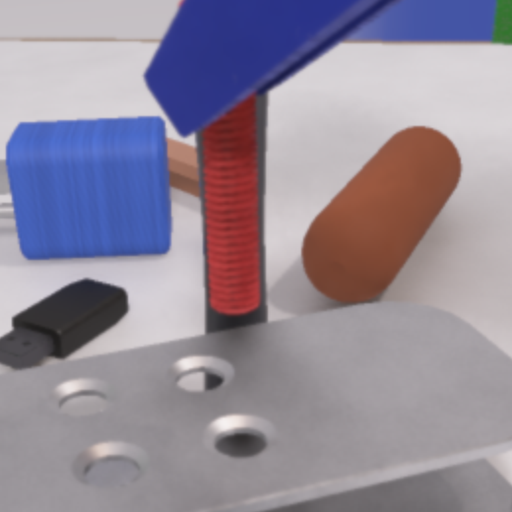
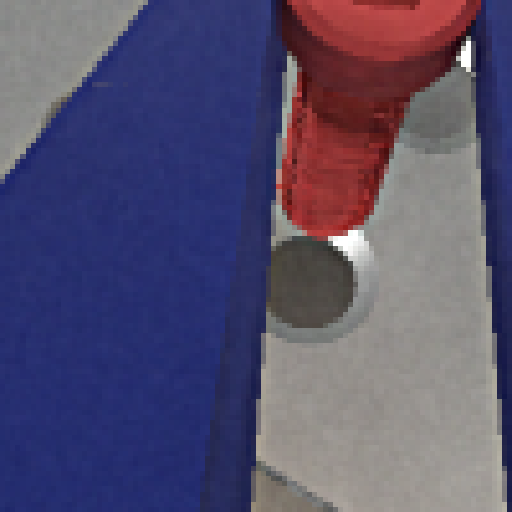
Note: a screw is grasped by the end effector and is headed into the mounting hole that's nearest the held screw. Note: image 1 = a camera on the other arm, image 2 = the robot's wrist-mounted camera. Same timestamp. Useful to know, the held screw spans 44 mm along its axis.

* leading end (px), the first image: x=234, y=303
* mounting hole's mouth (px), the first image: x=240, y=435
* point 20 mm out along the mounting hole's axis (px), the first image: x=237, y=332
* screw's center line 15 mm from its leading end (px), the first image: x=232, y=211
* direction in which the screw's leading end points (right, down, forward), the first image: [0.05, 0.83, 0.56]
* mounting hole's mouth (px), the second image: x=308, y=277
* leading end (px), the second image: x=326, y=194
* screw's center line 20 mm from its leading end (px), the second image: x=348, y=106
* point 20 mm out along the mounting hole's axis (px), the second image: x=325, y=214
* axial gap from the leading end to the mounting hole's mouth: 25.2 mm
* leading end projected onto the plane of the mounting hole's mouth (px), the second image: x=304, y=277
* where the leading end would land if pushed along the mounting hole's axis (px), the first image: x=238, y=436

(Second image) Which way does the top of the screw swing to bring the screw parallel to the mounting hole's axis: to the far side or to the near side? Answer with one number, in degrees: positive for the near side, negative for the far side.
0
